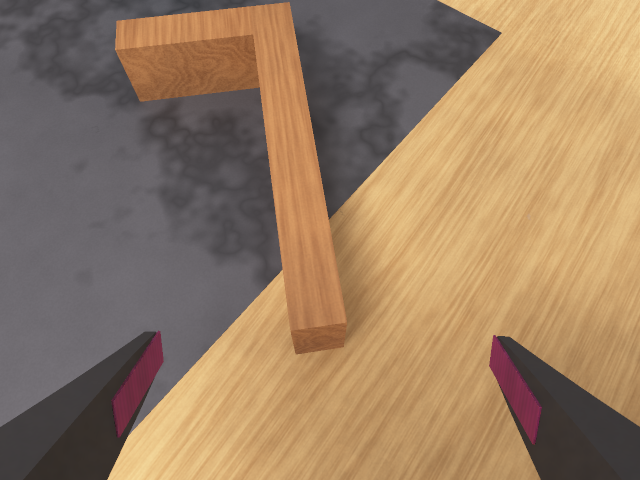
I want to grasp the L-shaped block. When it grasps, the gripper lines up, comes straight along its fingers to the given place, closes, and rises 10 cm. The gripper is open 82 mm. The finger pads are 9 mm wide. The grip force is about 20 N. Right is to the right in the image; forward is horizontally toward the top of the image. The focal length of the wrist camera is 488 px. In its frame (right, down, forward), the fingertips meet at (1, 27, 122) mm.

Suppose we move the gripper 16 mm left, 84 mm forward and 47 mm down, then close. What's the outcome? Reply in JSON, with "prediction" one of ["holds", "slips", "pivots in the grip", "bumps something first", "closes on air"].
{"prediction": "holds"}

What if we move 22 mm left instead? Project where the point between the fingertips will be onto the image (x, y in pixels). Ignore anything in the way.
(237, 348)
